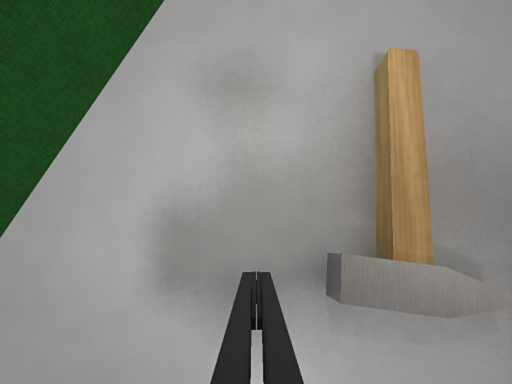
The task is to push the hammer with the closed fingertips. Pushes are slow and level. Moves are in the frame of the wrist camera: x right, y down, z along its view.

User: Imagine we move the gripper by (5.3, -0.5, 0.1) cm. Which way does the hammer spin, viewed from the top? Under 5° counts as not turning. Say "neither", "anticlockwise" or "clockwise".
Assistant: neither

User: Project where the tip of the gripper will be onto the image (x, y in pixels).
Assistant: (347, 268)

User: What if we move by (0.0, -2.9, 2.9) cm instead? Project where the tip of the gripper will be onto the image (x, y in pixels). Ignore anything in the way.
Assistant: (256, 219)
